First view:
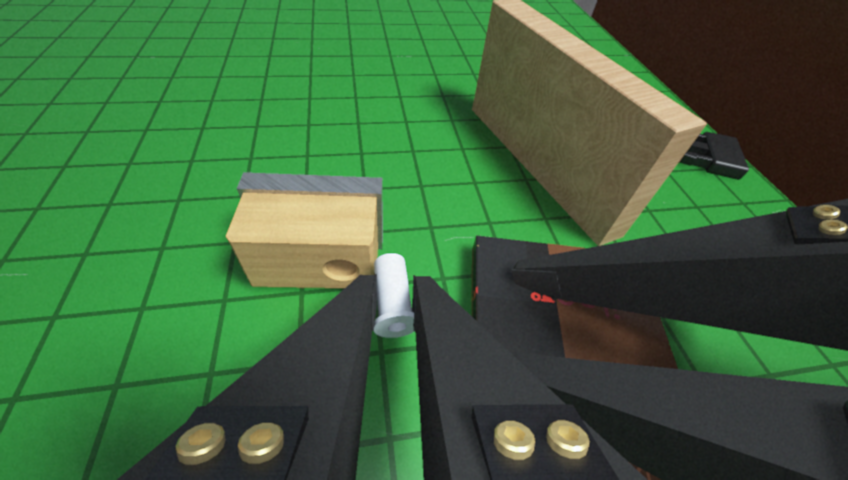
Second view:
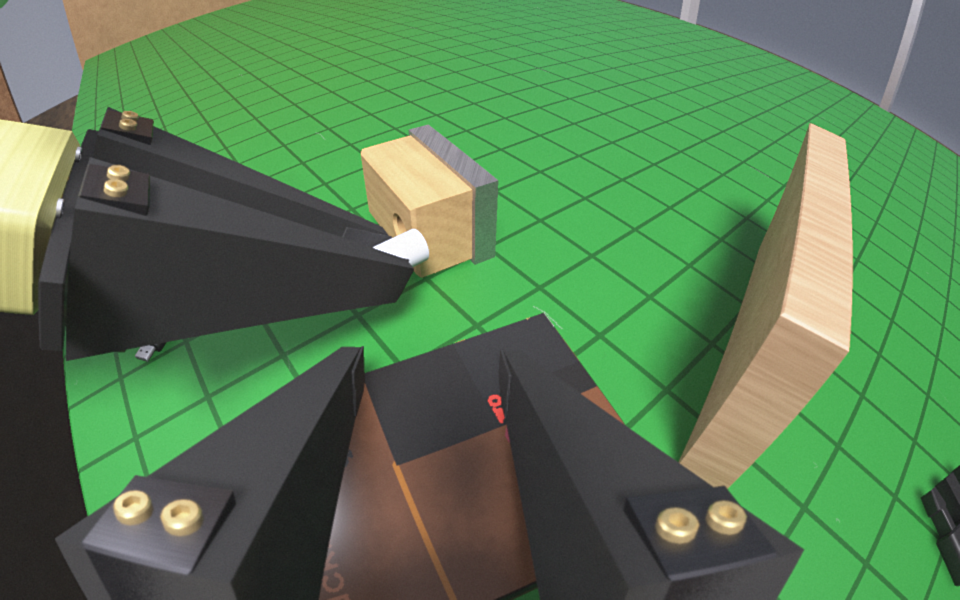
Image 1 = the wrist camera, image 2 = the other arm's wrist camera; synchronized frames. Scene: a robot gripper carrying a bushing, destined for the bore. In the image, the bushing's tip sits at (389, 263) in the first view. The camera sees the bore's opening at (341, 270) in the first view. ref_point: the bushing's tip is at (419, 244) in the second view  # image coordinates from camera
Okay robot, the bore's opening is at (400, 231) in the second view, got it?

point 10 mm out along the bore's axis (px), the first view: (338, 289)
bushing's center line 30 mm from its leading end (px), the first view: (397, 326)
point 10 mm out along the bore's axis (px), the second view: (379, 239)
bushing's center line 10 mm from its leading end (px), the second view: (397, 255)
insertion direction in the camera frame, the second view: [0.86, -0.36, 0.35]
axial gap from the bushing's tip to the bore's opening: 1.0 mm
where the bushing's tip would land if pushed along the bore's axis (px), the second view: (421, 244)
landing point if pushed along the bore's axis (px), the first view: (389, 261)

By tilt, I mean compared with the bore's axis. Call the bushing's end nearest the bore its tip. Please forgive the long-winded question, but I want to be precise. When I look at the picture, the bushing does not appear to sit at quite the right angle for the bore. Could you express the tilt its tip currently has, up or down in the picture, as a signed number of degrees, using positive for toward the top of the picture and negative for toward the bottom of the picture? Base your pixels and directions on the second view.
+5°

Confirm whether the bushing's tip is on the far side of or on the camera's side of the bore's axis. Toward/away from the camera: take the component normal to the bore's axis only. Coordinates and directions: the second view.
camera's side

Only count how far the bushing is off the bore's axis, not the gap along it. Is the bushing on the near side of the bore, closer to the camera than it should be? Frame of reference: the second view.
Yes

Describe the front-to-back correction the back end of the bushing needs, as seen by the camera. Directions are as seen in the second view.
Leaning away from the camera

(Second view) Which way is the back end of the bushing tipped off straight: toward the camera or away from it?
The back end is tipped toward the camera.
